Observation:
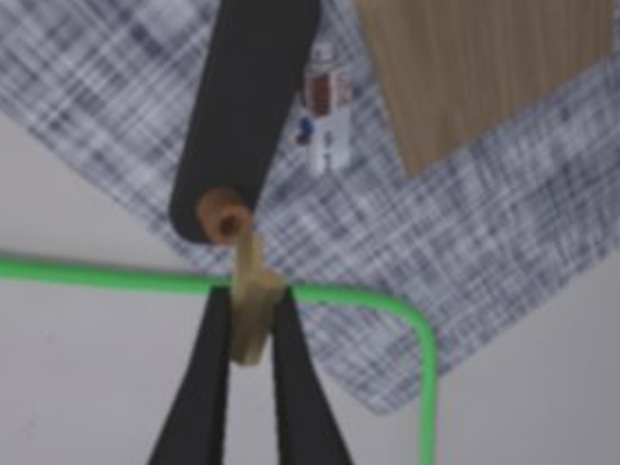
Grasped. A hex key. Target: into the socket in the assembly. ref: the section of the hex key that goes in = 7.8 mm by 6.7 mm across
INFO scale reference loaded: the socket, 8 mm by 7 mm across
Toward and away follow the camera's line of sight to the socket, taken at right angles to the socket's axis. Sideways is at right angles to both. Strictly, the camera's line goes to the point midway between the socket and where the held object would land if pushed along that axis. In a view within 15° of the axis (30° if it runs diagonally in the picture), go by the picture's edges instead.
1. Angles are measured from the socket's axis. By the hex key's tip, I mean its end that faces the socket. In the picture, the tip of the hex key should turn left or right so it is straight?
left

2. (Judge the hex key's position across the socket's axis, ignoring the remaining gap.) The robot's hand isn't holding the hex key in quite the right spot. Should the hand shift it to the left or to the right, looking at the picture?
It should shift it to the left.

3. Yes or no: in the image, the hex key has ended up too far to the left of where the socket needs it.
No

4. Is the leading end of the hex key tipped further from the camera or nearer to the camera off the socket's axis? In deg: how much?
17° further

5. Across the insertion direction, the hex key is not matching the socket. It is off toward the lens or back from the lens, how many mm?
Toward the lens, 1.8 mm.

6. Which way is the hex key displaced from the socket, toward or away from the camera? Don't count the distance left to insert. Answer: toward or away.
toward

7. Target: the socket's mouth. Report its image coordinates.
(230, 226)

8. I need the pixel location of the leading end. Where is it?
(248, 243)

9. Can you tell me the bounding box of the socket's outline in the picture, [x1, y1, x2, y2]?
[217, 214, 243, 237]

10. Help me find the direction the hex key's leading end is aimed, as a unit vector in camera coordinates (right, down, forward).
[0.00, -0.53, 0.85]

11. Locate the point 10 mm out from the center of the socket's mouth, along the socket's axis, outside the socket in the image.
(242, 246)

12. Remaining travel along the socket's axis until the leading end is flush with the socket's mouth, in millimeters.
12.4 mm

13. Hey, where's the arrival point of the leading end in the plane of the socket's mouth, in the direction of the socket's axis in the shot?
(233, 218)
